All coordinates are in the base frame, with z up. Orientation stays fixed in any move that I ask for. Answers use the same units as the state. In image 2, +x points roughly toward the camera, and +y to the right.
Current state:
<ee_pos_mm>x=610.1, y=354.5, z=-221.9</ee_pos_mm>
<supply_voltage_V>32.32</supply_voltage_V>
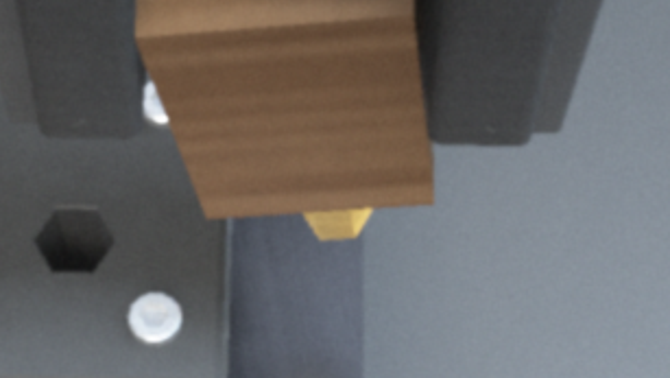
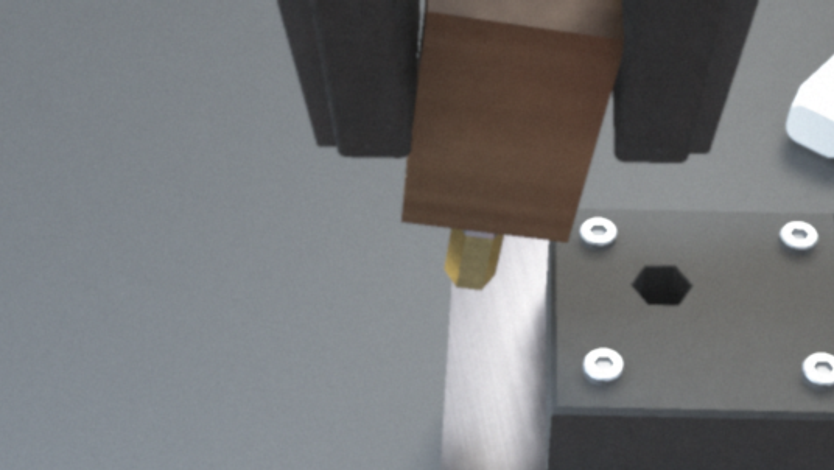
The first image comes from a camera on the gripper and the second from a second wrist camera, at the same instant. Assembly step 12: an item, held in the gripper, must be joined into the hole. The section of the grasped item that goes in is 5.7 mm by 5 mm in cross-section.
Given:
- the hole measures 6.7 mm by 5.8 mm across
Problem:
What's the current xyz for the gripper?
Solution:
x=610.1, y=354.5, z=-221.9
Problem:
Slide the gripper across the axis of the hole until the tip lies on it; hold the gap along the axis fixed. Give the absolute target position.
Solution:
x=606.1, y=375.8, z=-221.9
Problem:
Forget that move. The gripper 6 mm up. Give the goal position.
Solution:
x=610.1, y=354.5, z=-215.9
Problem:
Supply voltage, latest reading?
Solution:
32.32 V
